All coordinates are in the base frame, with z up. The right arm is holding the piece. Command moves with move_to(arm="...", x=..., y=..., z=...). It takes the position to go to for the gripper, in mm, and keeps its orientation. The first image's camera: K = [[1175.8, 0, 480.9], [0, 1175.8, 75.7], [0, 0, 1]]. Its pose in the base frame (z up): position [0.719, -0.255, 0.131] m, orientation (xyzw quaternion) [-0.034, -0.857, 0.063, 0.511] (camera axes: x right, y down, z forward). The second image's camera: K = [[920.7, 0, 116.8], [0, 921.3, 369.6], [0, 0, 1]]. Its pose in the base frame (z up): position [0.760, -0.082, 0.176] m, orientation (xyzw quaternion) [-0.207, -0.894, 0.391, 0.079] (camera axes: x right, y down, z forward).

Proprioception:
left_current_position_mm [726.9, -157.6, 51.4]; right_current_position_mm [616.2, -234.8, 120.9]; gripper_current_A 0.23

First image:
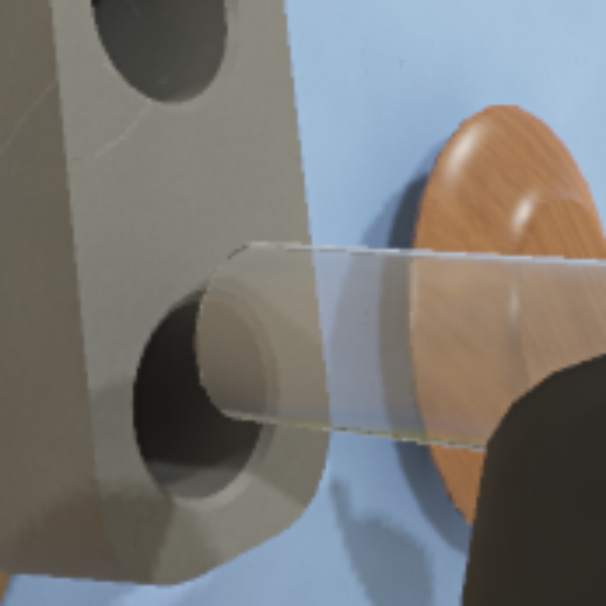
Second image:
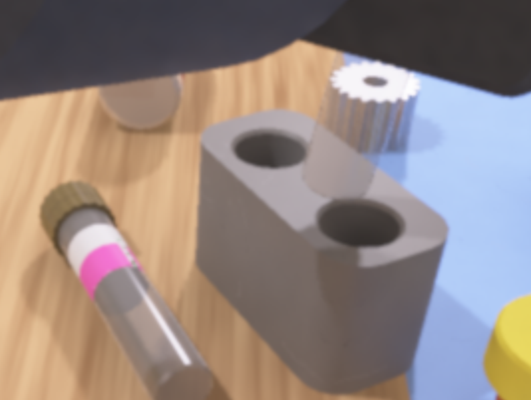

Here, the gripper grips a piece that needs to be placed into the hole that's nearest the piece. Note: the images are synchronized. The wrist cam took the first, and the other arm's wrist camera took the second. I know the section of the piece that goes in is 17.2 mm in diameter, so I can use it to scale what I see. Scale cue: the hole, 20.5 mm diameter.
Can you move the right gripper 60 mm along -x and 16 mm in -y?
move_to(arm="right", x=556.2, y=-250.8, z=120.9)

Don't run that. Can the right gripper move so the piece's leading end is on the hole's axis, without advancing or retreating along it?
move_to(arm="right", x=612.3, y=-227.2, z=120.9)
